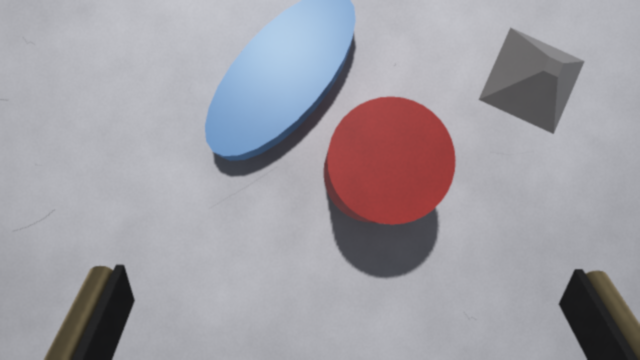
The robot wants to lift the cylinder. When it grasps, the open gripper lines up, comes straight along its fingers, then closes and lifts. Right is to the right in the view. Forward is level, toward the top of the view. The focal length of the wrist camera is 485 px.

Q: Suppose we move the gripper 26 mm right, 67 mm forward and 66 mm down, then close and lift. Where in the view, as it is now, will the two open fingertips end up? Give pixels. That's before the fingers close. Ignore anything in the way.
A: (265, 83) and (534, 87)

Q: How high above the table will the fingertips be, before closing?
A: 45 mm

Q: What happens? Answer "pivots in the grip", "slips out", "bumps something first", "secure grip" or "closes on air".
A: slips out

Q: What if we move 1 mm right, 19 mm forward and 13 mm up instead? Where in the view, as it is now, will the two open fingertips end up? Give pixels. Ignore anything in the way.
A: (115, 198) and (596, 204)

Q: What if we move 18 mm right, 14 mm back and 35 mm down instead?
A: (228, 313) and (563, 316)

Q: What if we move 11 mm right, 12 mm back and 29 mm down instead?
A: (203, 309) and (553, 311)
